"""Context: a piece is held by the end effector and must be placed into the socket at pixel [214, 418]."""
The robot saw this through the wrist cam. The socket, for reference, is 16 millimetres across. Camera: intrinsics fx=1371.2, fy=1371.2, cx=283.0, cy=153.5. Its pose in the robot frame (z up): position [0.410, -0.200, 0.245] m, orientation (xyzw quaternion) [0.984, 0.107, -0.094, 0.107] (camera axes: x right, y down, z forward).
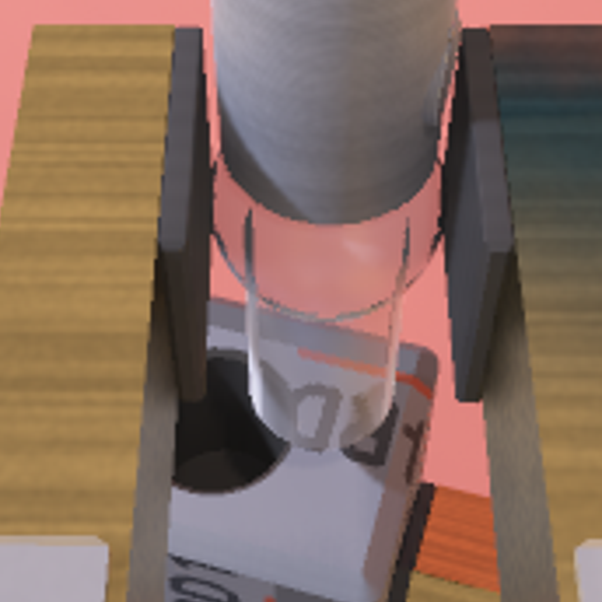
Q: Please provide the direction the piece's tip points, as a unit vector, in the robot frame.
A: [0.03, -0.79, -0.62]

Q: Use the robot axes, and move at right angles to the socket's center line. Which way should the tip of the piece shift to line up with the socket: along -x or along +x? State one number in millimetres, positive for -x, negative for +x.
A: 11.5

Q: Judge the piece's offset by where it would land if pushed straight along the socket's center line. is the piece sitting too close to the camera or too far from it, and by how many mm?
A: too close to the camera, 3.6 mm

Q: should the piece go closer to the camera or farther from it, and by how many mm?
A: farther from the camera, 3.6 mm

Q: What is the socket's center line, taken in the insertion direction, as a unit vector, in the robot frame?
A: [0.03, -0.79, -0.62]

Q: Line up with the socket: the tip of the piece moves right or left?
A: left

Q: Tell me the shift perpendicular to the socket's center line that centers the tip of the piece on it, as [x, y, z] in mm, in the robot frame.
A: [-11.5, -0.3, -0.1]

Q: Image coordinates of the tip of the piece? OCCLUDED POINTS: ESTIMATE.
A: [321, 388]

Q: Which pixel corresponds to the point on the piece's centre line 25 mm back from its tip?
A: [326, 236]

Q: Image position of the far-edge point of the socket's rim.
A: [214, 353]

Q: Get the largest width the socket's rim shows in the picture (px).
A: 151

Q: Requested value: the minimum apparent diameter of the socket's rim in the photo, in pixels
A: 133

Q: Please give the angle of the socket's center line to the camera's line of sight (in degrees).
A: 29.0

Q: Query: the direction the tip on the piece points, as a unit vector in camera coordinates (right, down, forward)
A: [0.01, 0.64, 0.77]

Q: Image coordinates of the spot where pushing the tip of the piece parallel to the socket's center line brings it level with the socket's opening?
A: [320, 445]

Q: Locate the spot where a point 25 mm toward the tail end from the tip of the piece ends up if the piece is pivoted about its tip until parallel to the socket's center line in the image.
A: [326, 236]

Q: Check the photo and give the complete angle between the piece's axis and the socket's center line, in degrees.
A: 0.0
